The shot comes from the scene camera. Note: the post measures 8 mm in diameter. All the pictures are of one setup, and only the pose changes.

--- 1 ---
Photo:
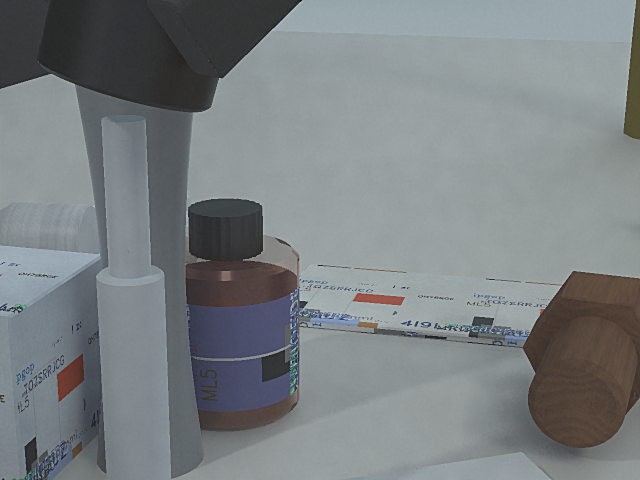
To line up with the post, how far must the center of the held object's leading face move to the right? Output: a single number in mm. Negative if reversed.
-0.4
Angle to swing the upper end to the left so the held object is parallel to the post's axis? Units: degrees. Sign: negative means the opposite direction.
17

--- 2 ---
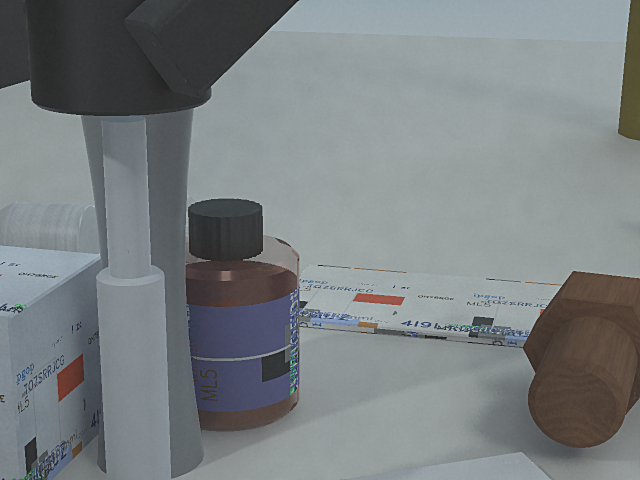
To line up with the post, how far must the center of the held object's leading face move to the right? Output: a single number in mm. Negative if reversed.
0.0
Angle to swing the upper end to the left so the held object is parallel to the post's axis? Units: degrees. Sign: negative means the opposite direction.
0

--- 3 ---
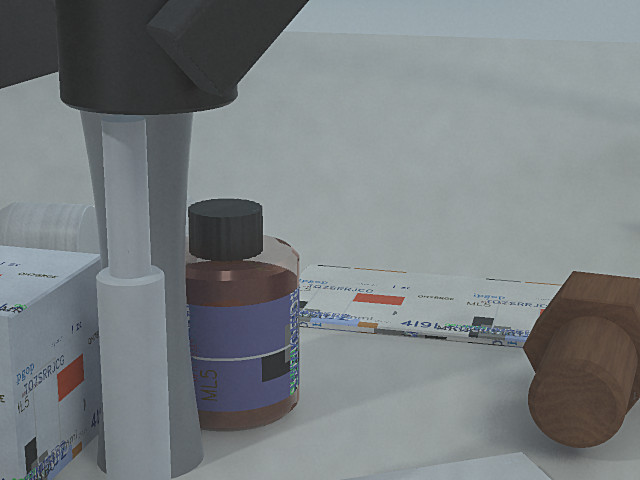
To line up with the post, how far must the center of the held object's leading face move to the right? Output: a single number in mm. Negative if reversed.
-5.0
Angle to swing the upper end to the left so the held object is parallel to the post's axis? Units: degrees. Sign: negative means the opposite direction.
0

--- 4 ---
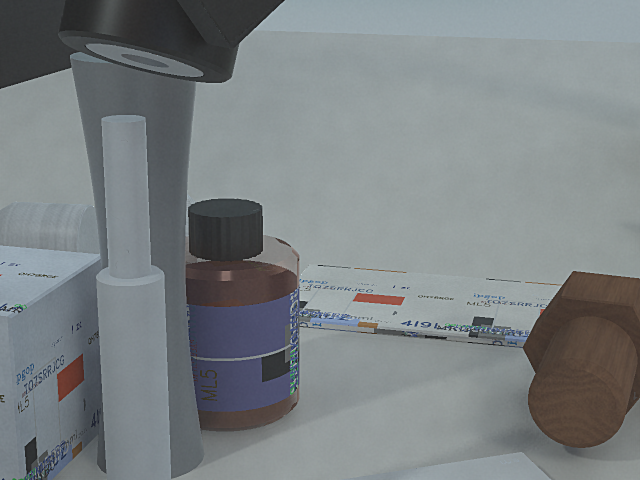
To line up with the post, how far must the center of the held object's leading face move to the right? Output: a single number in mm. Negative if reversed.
-4.3
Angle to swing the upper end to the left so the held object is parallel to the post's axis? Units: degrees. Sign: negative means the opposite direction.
15

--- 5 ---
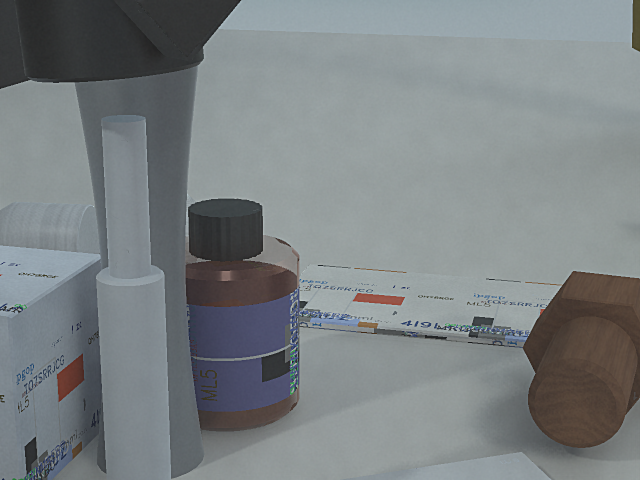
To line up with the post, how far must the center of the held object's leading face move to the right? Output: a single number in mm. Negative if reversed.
0.9
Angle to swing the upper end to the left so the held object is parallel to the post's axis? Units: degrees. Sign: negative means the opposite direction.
-4
